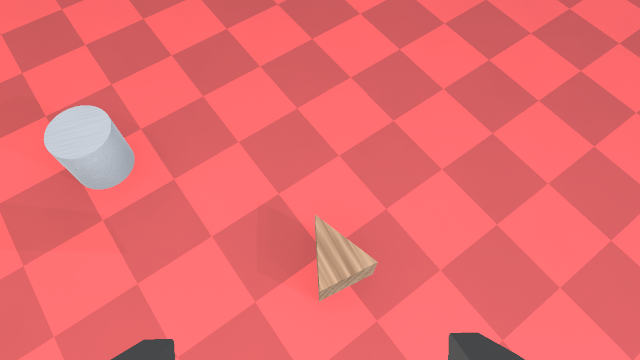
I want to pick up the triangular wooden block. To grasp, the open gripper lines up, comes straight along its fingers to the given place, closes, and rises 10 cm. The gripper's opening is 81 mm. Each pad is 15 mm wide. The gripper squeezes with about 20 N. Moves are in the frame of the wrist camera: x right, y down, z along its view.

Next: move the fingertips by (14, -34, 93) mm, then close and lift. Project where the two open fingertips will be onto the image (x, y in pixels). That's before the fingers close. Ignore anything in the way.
(263, 218) and (421, 215)

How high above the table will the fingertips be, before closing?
26 mm

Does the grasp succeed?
No

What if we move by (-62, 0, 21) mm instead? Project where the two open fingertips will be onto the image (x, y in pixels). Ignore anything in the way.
(15, 335) and (252, 330)
